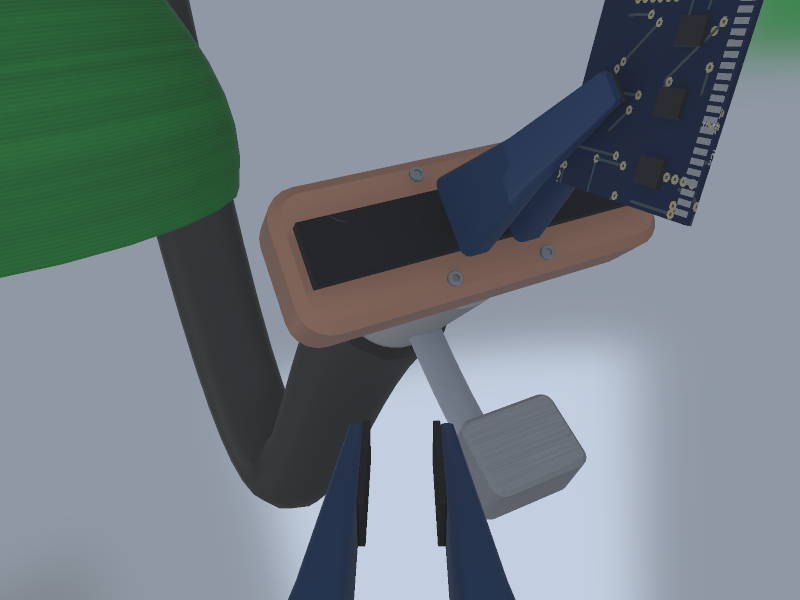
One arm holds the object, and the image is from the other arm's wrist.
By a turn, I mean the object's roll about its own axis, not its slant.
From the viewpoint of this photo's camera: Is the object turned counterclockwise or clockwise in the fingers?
Clockwise

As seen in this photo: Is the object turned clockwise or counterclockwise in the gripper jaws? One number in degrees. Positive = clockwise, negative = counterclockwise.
20

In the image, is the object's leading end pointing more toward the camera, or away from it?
Toward
